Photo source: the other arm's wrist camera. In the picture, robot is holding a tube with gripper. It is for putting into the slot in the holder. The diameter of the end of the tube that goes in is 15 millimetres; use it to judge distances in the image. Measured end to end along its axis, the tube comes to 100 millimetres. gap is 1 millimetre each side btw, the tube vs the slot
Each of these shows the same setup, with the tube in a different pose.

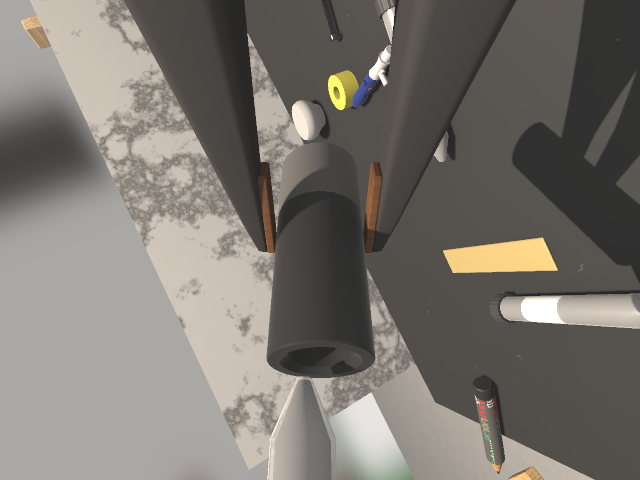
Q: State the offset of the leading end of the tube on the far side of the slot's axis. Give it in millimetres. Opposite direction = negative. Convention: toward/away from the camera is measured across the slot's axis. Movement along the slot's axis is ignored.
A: 5.0
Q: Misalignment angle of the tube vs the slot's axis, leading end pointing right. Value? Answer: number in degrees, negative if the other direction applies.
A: 0
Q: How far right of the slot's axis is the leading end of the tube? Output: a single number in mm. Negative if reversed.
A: -4.1
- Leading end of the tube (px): (304, 378)
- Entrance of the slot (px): (320, 362)

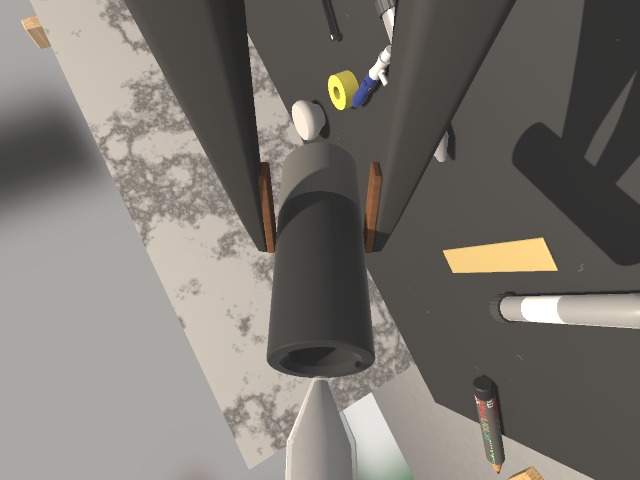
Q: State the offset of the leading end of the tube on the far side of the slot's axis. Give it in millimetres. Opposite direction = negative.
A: 0.0
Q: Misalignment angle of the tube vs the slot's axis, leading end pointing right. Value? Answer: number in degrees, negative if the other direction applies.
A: 0
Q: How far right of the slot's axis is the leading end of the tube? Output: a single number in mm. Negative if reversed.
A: 0.0
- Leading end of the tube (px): (321, 378)
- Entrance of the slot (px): (320, 362)

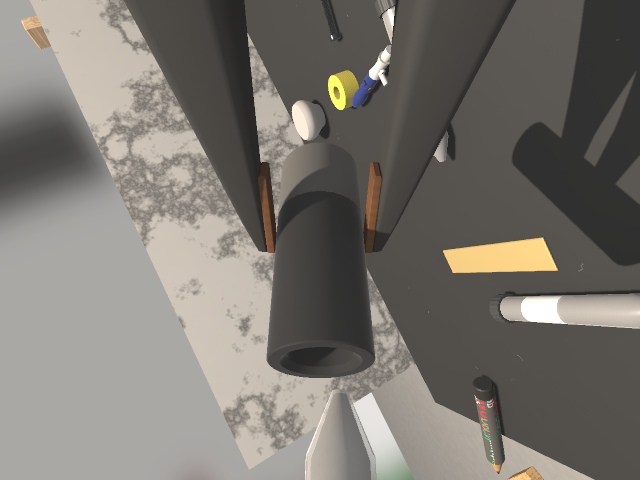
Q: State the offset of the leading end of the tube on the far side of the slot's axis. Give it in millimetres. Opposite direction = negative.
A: 2.1
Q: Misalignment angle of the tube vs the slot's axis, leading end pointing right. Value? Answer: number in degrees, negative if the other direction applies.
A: 2
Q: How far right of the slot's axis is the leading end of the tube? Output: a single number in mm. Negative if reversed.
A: 4.5
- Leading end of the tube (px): (339, 391)
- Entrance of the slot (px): (320, 362)

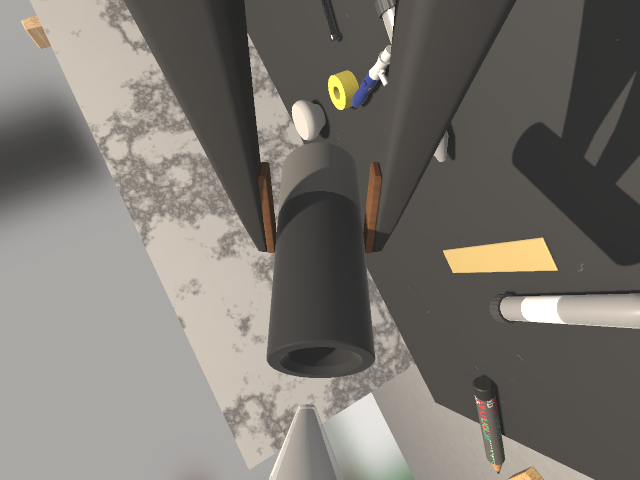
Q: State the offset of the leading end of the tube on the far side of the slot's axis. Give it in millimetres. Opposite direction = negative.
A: -0.5
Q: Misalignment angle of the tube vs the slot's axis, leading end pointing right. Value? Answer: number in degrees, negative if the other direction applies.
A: 0
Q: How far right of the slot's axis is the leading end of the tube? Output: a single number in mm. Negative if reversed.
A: -3.3
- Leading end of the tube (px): (306, 405)
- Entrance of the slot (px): (320, 362)

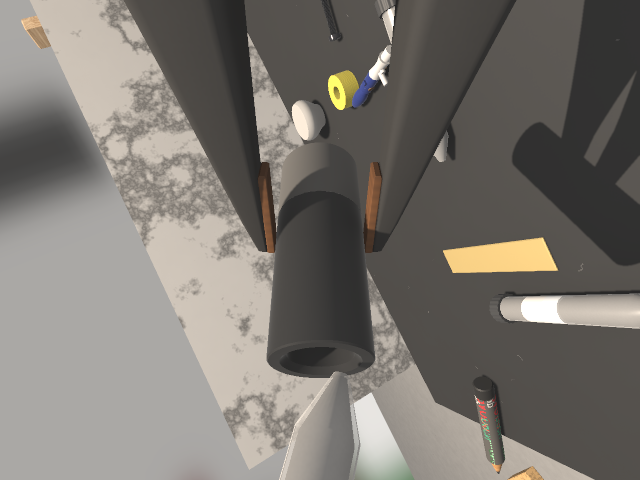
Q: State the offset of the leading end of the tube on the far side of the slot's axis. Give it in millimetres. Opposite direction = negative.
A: 0.7
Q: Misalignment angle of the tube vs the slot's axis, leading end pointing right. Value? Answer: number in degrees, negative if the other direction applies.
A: 16
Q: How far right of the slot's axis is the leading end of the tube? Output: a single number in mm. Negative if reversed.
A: 5.0
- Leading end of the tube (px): (341, 374)
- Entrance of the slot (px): (320, 362)

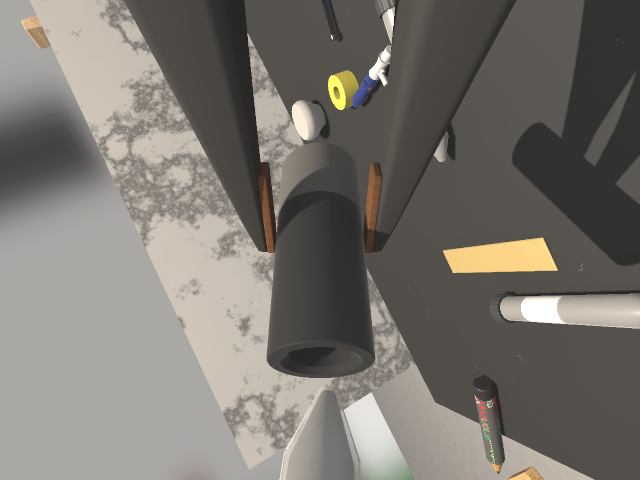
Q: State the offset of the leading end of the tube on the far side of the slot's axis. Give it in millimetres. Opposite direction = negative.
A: -5.7
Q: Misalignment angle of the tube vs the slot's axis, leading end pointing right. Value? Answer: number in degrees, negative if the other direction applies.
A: 7
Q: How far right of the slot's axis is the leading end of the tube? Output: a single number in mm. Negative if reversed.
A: 1.8
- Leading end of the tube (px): (328, 389)
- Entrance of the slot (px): (320, 362)

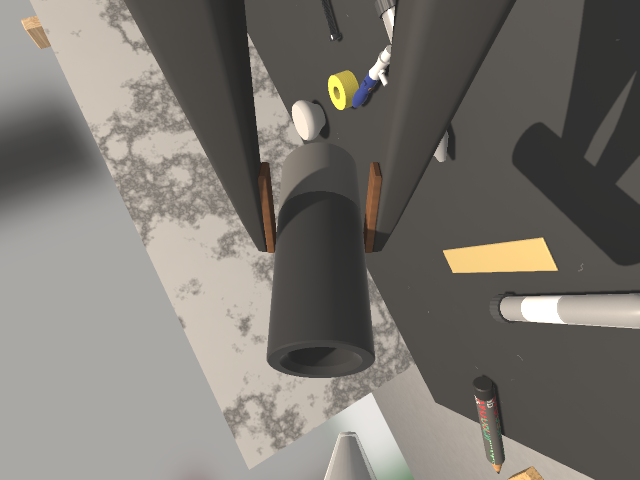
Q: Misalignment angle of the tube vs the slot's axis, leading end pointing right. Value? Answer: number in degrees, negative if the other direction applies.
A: 0
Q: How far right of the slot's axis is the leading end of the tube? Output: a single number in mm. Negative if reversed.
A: 5.8
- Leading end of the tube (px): (347, 433)
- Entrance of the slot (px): (320, 362)

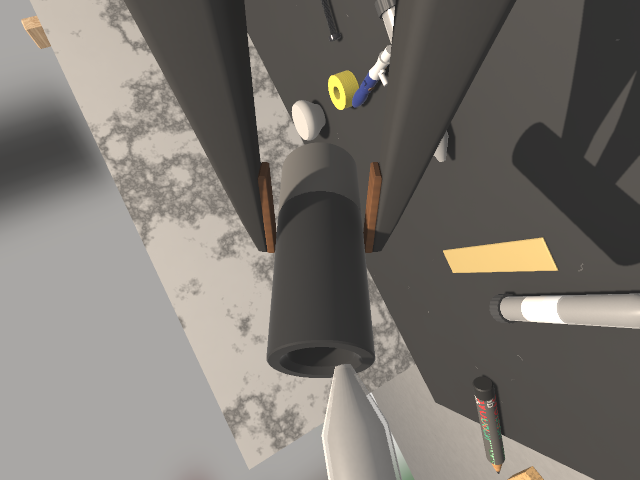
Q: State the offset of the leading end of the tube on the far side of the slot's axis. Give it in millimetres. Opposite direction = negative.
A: -2.5
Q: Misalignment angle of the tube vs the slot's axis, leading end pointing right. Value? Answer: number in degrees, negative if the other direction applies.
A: -9
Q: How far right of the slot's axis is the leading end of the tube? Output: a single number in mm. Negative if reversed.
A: 5.3
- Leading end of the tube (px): (342, 365)
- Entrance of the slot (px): (320, 362)
